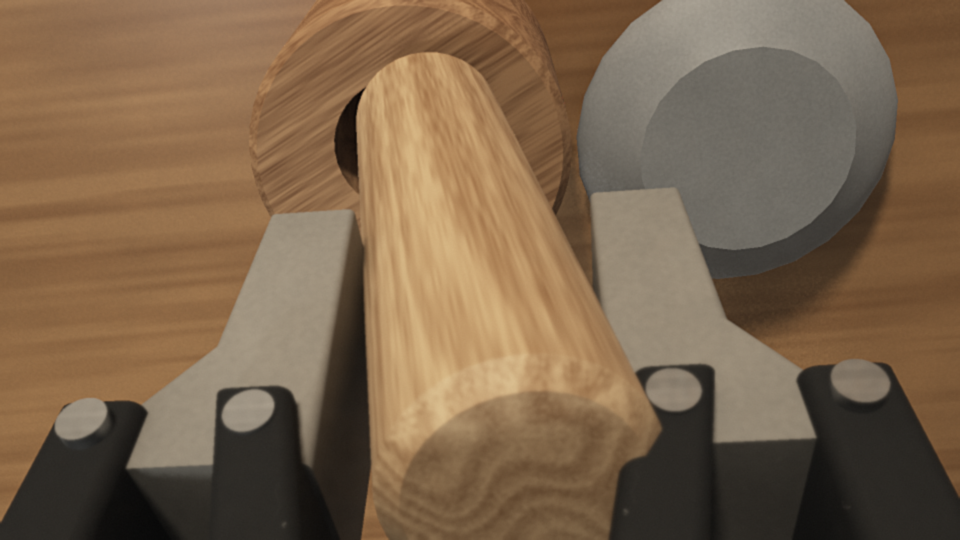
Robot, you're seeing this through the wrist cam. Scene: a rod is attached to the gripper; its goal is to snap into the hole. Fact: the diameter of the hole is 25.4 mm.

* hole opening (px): (405,147)
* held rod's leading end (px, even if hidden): (427,119)
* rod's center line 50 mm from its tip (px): (460,244)
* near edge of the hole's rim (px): (416,78)
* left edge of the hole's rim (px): (334,135)
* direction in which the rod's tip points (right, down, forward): [-0.13, -0.45, 0.88]
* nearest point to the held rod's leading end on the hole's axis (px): (404,155)
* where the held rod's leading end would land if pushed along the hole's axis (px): (428,111)
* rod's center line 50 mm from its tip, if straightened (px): (410,249)

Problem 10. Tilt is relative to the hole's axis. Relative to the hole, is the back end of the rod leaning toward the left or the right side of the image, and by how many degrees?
Toward the right side, 6.9 degrees

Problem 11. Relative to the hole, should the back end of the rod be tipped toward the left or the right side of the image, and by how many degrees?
Toward the left side, 6.9 degrees

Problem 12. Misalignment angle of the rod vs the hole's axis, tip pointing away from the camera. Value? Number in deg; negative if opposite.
+1.8

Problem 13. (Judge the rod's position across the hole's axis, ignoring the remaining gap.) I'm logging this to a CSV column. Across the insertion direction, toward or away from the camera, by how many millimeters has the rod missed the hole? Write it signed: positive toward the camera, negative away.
7.1

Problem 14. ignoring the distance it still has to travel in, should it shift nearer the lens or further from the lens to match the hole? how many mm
further from the lens, 7.1 mm
